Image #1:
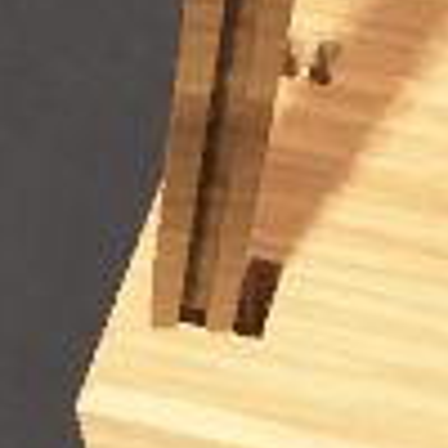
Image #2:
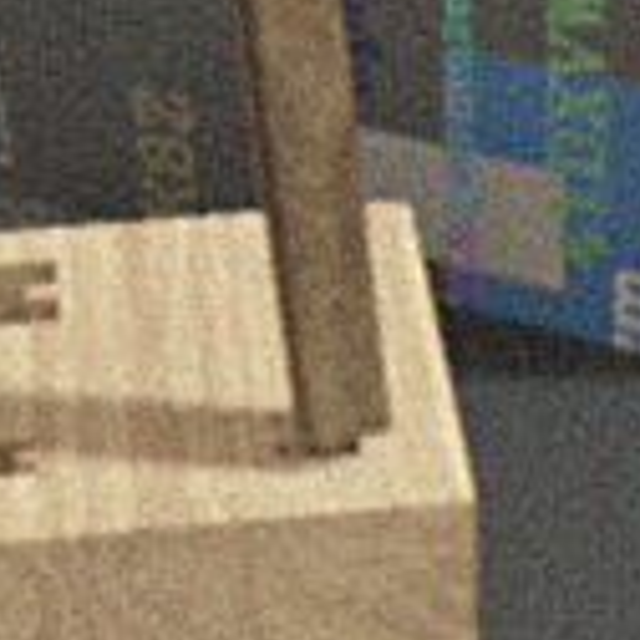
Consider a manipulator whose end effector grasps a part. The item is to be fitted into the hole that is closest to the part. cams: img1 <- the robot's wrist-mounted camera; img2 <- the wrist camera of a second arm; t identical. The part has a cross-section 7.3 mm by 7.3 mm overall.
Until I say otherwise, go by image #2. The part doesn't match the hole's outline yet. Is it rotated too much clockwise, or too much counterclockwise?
It's rotated too much counterclockwise.

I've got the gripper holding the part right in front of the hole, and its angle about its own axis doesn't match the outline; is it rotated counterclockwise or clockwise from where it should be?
It's rotated 15° counterclockwise from where it should be.

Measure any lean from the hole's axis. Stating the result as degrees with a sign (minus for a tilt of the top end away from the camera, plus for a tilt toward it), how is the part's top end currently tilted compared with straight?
-8°

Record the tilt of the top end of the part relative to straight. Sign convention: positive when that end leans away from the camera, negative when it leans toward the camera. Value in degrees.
8°

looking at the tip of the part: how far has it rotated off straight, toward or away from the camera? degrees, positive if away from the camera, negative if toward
-8°

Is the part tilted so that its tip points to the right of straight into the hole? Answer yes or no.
yes

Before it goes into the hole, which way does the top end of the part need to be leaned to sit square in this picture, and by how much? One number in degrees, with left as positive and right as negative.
-4°

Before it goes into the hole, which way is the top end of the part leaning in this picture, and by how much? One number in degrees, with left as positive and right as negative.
4°

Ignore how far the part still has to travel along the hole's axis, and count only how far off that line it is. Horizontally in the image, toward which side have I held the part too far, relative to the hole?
The right.

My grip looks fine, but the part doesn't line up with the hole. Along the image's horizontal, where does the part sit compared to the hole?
To the right of it.

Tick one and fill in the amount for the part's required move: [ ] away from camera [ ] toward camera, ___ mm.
Away from camera, 2.5 mm
